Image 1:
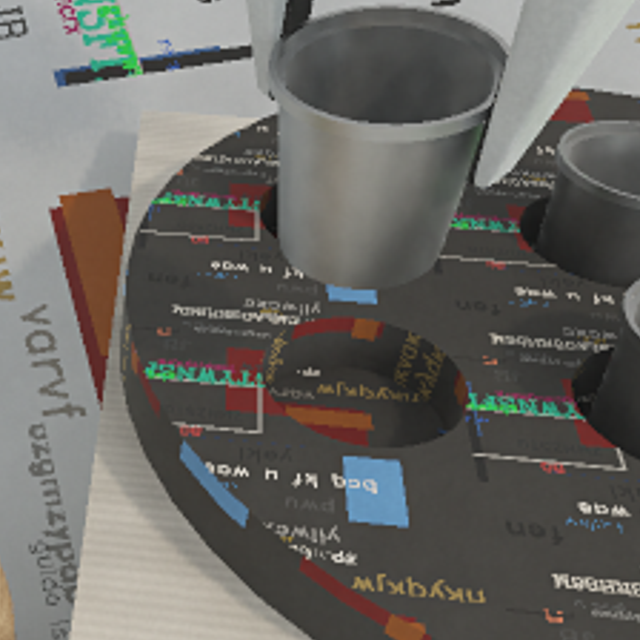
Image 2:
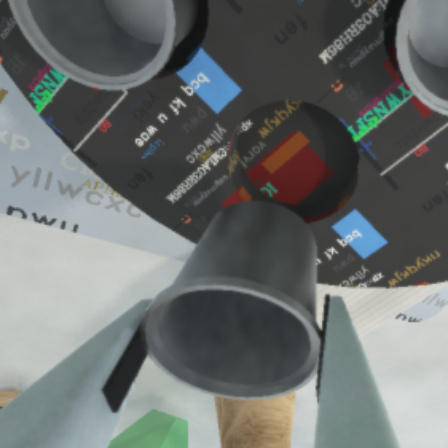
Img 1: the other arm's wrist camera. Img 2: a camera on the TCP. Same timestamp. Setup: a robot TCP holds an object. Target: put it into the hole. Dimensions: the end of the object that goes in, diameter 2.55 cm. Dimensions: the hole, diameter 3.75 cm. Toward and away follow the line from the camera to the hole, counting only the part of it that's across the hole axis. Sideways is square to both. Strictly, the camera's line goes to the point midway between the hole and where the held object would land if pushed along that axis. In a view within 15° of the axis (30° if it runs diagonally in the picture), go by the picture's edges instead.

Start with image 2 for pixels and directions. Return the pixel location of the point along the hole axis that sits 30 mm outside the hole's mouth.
[278, 218]
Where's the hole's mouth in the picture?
[294, 166]
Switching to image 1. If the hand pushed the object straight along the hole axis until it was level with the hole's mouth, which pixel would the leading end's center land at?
[320, 383]
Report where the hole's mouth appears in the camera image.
[363, 378]
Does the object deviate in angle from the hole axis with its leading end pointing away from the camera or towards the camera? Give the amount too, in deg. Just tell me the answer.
6.1 degrees away
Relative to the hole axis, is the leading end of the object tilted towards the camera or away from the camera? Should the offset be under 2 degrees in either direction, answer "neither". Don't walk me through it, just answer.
away
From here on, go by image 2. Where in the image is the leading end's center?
[262, 245]
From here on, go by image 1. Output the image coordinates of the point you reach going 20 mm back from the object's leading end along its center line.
[378, 127]
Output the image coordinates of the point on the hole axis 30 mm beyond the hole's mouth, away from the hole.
[408, 234]
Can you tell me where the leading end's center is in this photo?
[359, 239]
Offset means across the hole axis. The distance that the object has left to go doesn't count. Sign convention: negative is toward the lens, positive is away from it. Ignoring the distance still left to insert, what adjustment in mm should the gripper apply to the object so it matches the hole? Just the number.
4.4
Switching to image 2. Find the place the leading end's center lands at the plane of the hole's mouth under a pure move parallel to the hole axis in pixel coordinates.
[280, 189]
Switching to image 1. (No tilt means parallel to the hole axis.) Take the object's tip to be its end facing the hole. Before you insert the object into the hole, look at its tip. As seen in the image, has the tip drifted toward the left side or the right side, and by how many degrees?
The right side, 4.3 degrees
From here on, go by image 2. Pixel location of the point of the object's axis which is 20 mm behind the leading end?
[244, 308]
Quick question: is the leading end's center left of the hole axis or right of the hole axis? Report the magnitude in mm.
1.7 mm left
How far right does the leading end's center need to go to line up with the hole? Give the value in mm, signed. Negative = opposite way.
1.7
